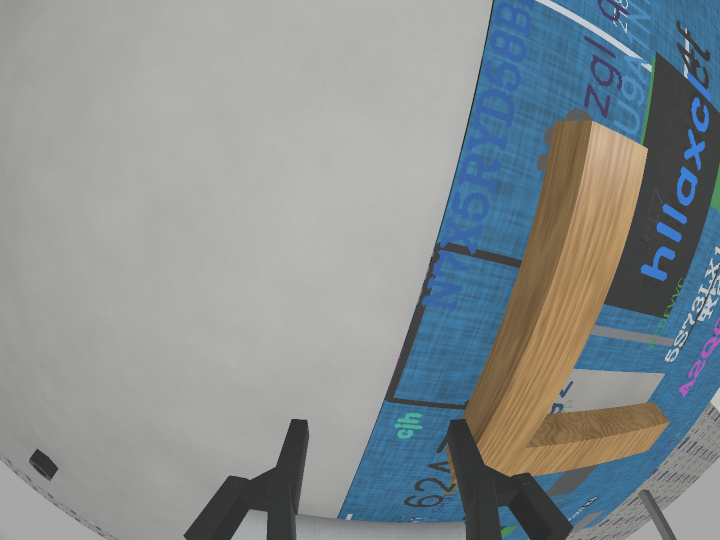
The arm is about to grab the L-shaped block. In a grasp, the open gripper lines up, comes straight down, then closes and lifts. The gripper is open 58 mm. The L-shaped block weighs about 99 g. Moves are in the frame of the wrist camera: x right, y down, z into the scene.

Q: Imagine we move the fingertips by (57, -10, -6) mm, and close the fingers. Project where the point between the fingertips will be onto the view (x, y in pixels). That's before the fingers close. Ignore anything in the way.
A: (516, 404)

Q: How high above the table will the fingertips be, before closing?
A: 16 mm

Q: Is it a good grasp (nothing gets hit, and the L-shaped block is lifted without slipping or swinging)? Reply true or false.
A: true
